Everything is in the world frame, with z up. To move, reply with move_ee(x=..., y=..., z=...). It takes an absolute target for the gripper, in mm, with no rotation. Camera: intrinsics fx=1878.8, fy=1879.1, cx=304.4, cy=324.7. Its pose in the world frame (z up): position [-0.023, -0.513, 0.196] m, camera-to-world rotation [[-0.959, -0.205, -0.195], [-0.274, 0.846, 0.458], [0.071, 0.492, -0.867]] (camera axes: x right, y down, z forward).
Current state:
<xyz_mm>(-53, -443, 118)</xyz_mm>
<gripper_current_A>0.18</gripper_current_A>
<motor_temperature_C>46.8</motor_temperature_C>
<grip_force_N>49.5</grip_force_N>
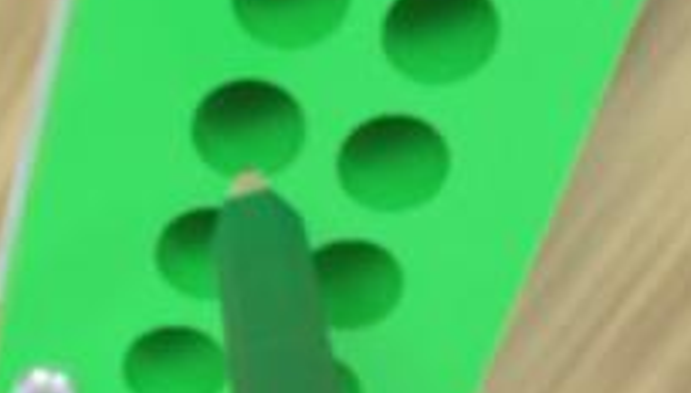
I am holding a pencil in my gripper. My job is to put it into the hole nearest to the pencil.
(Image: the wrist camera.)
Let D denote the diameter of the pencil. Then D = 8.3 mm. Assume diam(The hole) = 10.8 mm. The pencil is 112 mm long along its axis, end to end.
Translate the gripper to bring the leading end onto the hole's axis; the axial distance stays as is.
move_ee(x=-52, y=-446, z=118)
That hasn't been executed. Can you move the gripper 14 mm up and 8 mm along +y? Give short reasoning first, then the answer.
Now at (-53, -443, 118)
Move by (0, 8, 14)
x: -53 + 0 = -53
y: -443 + 8 = -435
z: 118 + 14 = 132
Final answer: move_ee(x=-53, y=-435, z=132)
